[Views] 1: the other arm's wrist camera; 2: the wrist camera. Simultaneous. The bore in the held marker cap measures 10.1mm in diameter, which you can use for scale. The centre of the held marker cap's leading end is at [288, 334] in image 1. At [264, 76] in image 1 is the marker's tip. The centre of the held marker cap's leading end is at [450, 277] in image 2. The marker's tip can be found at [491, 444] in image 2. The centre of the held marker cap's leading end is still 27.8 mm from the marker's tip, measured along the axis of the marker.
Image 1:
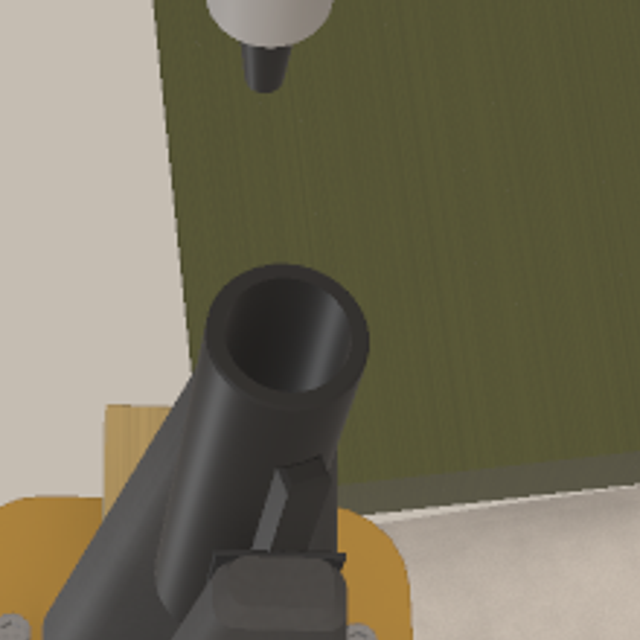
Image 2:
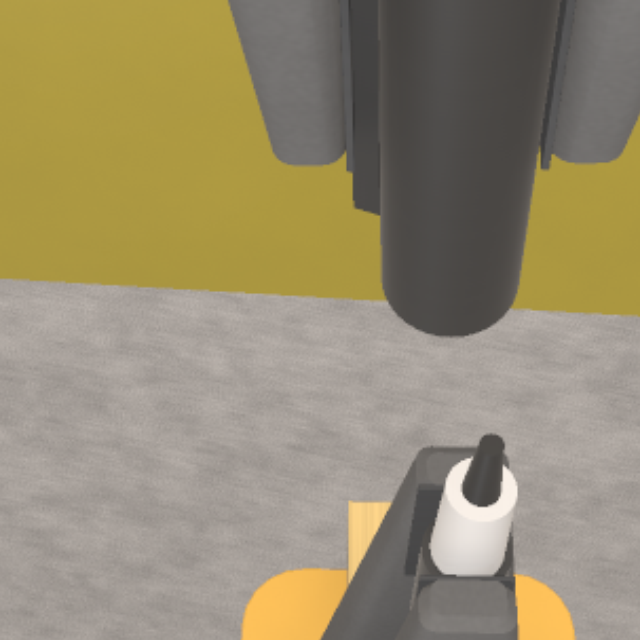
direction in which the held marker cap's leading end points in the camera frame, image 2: [0.03, 0.48, 0.88]

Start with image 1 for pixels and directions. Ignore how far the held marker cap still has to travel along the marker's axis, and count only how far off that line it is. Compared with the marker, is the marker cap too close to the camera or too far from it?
Too close

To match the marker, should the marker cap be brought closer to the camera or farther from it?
Farther
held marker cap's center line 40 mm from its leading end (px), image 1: [233, 529]
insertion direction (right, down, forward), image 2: [-0.03, 0.56, 0.83]
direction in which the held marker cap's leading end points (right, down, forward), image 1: [0.09, -0.52, -0.85]
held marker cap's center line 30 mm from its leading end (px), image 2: [462, 88]

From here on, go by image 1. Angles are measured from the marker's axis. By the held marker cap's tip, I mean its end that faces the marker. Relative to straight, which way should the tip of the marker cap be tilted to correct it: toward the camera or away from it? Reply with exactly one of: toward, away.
toward

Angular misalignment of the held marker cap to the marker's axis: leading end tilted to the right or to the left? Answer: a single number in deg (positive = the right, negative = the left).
4.9

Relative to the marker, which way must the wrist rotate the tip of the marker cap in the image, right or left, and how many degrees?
Left, 4.9 degrees
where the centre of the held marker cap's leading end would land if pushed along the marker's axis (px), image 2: [426, 422]
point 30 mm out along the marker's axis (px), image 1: [253, 265]
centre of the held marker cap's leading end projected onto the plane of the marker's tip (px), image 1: [304, 166]

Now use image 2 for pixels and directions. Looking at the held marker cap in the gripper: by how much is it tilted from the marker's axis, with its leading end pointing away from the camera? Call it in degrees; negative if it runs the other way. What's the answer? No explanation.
5.8

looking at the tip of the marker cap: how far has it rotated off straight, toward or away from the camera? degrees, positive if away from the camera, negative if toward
+5.8°
